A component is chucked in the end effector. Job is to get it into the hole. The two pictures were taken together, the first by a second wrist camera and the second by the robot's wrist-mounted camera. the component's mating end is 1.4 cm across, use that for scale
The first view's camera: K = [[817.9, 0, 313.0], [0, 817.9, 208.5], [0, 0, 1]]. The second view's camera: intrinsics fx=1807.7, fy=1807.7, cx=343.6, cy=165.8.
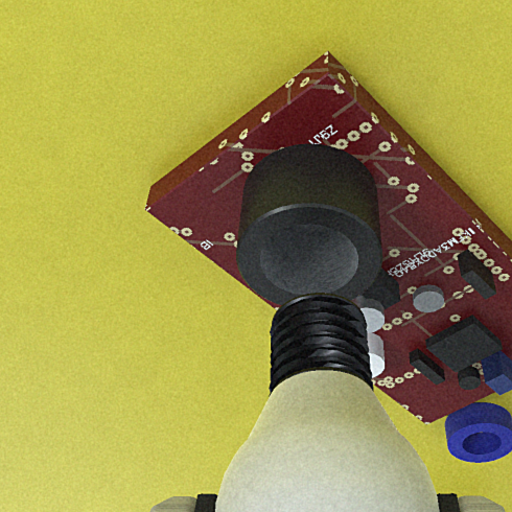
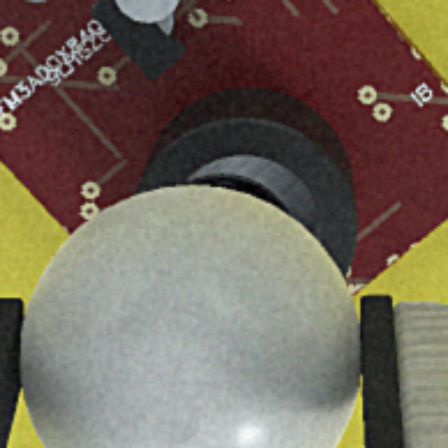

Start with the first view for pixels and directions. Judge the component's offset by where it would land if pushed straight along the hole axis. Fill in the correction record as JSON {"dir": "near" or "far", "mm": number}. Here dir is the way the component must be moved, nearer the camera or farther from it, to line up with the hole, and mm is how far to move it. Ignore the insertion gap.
{"dir": "near", "mm": 1.8}
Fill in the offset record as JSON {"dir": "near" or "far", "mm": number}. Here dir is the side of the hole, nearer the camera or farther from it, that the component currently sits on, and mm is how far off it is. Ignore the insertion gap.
{"dir": "far", "mm": 1.8}
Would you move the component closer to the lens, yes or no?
Yes
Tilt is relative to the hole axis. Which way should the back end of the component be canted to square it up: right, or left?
It should be canted left.
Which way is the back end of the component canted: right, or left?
It's canted right.
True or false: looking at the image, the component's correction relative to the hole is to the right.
False
